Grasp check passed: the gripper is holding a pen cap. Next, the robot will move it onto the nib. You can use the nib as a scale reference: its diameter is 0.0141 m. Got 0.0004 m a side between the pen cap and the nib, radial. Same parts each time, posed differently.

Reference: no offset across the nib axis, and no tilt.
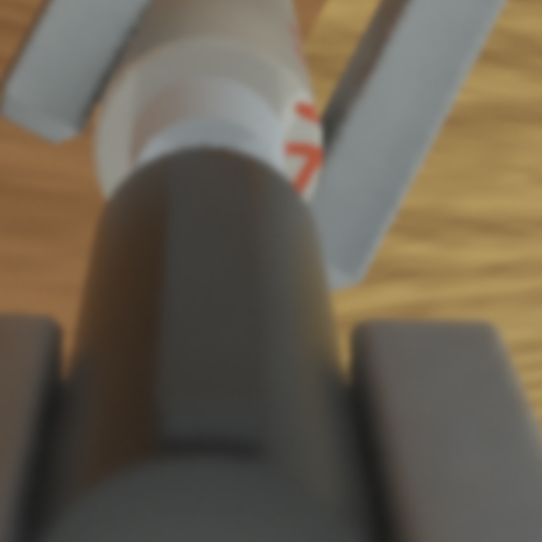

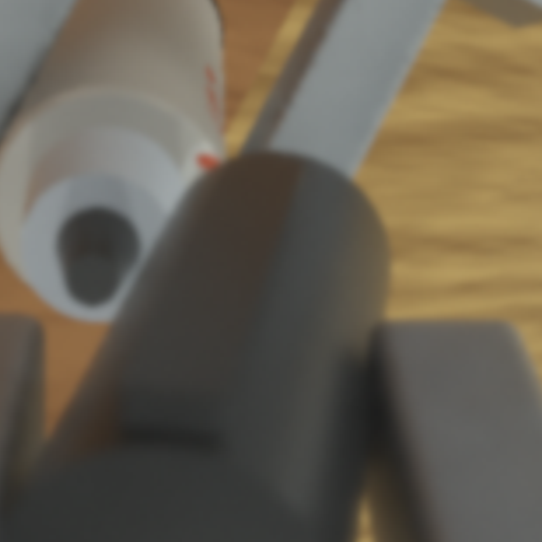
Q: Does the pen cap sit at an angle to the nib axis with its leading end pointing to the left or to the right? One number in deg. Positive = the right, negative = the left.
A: 7
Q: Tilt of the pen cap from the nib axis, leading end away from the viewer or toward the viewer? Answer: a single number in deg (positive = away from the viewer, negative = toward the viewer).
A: 0
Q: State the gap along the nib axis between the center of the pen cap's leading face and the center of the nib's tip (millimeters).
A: 1.5

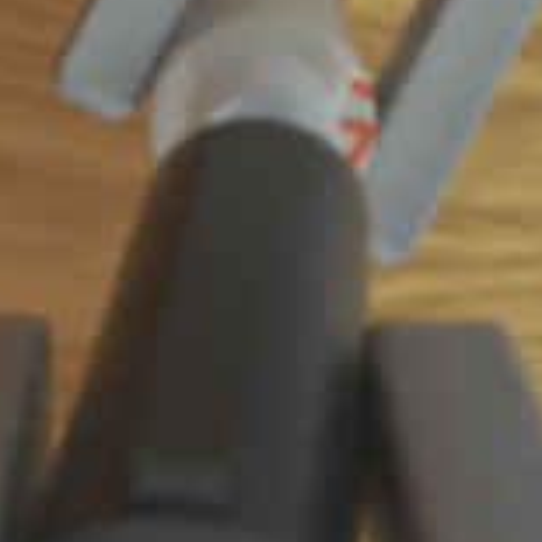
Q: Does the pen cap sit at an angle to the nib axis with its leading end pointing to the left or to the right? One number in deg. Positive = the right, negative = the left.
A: 6
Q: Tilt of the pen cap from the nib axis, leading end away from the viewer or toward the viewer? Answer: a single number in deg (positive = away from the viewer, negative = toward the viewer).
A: -5
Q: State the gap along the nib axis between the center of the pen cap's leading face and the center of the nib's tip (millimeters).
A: 13.6

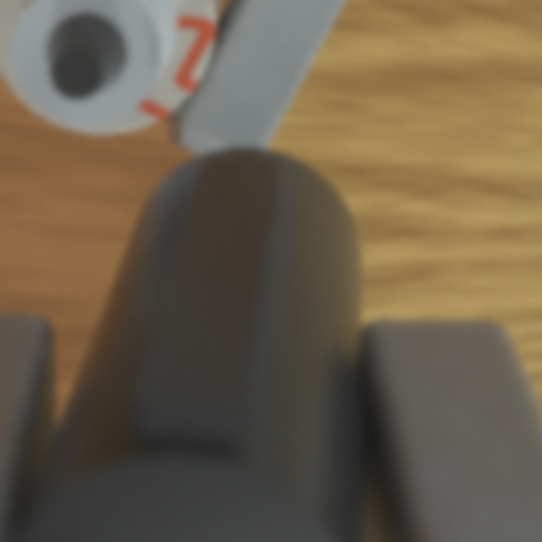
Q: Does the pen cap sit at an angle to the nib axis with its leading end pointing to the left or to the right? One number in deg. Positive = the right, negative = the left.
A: 2
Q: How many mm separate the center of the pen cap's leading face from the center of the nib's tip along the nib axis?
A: Hard to tell when looking along the axis: roughly 5 to 22 mm. A look from the side would settle it.

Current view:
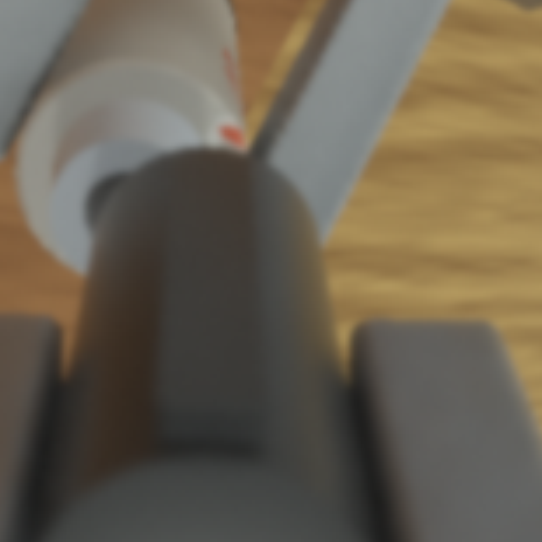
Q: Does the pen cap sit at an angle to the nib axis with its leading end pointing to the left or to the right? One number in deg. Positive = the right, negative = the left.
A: 0
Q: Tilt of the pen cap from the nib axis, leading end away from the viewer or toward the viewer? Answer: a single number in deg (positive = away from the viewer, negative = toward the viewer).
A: -1
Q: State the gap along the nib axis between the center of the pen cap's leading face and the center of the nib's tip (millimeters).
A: 5.5

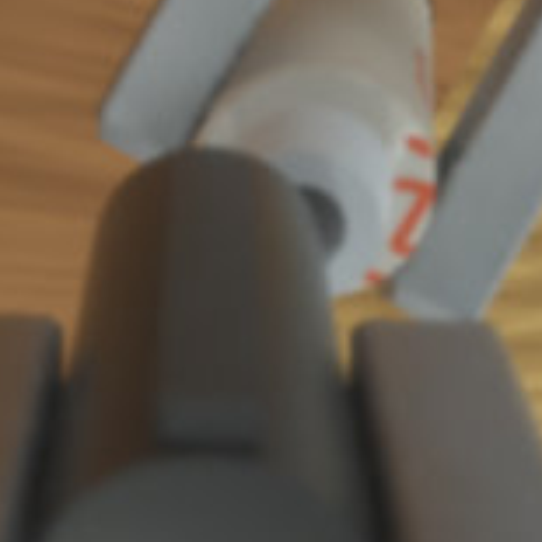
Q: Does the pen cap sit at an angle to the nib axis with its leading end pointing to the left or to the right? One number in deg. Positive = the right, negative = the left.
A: -6
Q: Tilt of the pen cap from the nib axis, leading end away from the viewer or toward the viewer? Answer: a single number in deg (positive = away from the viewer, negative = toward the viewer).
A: 2
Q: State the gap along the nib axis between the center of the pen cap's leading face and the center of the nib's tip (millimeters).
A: 1.0

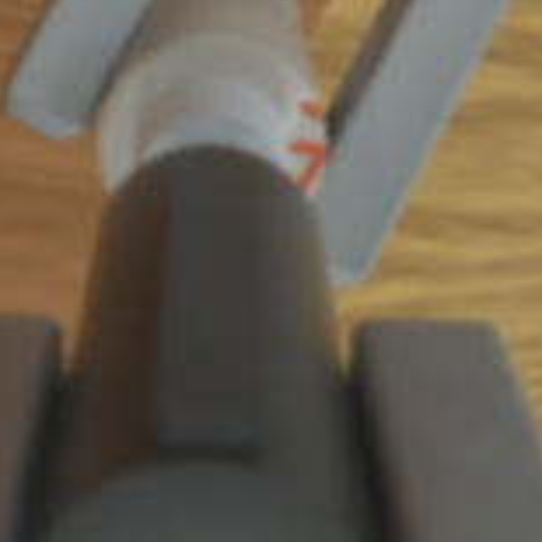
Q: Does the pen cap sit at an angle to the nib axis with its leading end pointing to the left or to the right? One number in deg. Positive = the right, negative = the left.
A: 0
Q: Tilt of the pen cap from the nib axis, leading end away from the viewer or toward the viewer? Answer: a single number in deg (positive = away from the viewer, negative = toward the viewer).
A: 0
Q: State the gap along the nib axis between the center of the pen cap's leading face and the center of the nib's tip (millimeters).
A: 9.9

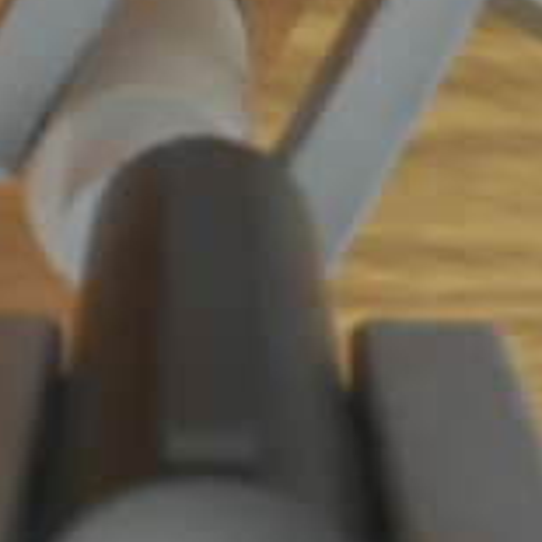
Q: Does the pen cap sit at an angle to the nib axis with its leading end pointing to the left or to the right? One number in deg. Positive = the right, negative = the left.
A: -1
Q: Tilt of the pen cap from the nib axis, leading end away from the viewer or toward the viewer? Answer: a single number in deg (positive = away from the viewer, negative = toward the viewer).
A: -2
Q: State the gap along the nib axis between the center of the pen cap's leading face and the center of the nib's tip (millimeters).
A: 5.1
